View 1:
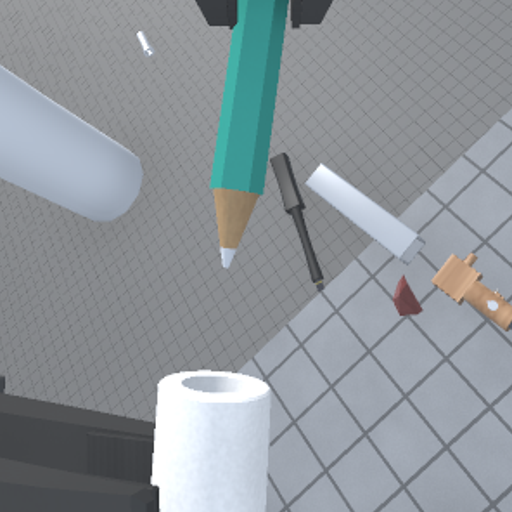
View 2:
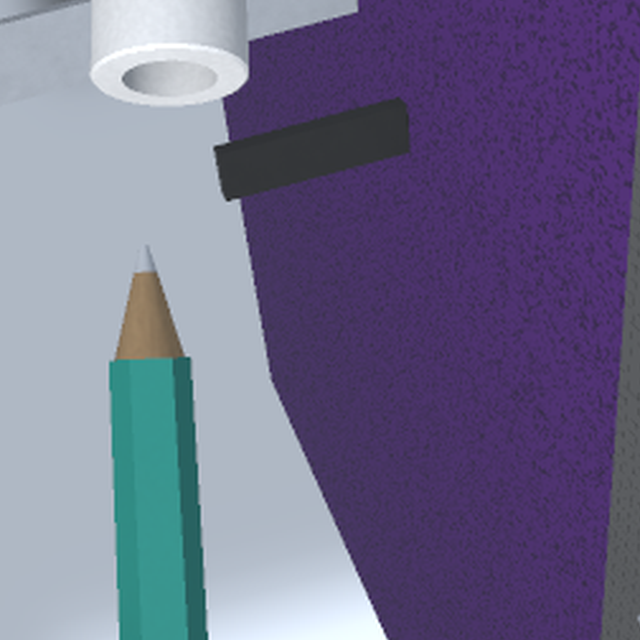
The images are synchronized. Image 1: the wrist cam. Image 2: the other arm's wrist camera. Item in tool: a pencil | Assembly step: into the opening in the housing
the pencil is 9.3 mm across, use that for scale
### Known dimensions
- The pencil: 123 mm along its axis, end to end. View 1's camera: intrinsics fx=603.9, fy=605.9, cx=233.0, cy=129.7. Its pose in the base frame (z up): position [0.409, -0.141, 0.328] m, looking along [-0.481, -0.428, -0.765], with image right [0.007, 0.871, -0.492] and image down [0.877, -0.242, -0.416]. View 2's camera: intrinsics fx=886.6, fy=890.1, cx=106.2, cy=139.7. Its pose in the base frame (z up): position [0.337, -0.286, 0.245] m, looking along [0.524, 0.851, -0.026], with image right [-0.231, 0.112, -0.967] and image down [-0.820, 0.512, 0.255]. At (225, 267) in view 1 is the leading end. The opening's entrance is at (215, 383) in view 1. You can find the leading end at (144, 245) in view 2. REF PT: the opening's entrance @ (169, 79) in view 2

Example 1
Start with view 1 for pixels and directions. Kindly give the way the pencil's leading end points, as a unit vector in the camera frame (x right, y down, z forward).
[-0.14, 0.98, -0.16]
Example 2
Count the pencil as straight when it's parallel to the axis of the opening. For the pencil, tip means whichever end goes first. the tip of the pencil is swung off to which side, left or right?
left
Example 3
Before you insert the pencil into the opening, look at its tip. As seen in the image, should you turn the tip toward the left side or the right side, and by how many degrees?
The right side, 5 degrees
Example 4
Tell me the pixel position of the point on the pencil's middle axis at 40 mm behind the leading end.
(257, 39)
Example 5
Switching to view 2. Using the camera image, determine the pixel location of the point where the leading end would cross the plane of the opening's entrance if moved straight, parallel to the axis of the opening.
(143, 88)
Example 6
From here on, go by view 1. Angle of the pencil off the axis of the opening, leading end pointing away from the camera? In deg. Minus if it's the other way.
0
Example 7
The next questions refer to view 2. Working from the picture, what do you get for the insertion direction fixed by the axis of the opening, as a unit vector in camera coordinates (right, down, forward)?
[0.01, -0.95, 0.31]
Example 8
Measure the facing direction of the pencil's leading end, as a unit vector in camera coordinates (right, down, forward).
[-0.04, -0.97, 0.25]
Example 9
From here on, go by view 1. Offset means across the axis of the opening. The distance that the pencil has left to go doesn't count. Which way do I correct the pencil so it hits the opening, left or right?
left
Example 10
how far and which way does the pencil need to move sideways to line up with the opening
0.7 mm left
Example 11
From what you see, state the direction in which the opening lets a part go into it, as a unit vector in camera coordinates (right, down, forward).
[-0.06, 0.99, -0.16]
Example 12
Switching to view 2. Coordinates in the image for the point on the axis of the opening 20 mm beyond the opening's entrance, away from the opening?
(171, 244)
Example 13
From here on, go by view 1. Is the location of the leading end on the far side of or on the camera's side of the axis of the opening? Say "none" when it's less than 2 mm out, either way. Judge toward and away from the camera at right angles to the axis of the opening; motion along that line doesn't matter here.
camera's side
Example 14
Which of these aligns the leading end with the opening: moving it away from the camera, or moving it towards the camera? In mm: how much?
away, 4.1 mm
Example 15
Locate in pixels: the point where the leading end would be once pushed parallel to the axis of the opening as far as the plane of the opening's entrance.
(218, 390)
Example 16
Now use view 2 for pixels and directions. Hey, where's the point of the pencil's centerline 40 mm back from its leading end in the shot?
(163, 626)
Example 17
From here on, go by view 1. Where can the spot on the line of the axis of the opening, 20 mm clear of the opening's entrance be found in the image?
(222, 263)
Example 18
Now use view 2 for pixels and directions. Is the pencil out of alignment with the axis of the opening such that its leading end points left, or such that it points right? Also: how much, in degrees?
left, 3°
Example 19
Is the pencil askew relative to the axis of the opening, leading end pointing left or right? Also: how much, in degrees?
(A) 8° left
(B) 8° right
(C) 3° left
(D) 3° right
C
